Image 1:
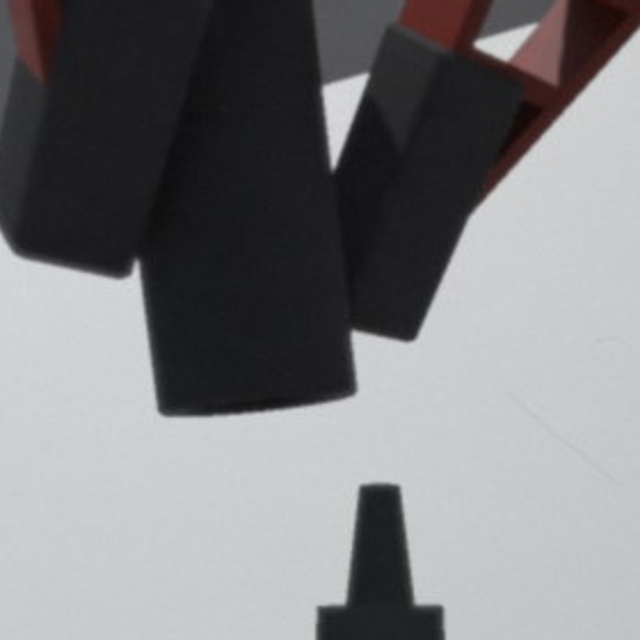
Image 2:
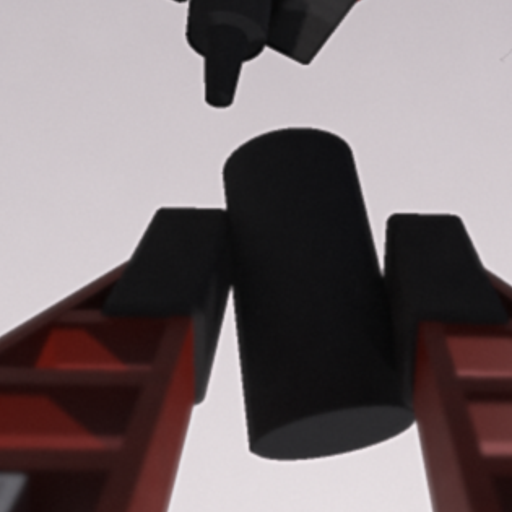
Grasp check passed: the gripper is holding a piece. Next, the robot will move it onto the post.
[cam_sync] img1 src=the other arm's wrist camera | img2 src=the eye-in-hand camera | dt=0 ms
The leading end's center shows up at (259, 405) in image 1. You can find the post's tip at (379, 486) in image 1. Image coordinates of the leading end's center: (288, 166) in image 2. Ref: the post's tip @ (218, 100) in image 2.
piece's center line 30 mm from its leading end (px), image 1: (214, 41)
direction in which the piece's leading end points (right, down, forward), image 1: [0.11, 0.99, 0.07]
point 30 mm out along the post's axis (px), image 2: (192, 330)
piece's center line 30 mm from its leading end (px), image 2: (329, 399)
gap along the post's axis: 7 mm
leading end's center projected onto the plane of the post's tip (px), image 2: (290, 123)
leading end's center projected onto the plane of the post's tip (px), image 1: (258, 484)

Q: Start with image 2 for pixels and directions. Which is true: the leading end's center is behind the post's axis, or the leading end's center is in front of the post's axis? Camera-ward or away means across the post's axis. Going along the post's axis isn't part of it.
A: behind

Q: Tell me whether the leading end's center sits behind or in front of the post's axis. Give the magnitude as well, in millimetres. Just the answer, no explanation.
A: behind, 4 mm

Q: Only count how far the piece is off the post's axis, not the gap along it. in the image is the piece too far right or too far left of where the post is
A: too far right

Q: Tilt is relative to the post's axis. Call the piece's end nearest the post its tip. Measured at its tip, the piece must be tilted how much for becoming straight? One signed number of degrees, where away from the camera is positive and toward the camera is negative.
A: -5°

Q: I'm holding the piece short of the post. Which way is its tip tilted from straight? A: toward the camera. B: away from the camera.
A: B

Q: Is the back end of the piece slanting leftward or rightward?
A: It slants rightward.

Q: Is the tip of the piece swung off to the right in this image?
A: No.

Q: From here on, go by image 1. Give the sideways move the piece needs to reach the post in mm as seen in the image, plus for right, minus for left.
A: +10 mm

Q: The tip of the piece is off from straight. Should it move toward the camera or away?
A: toward

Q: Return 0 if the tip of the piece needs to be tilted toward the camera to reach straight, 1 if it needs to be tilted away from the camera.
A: 0
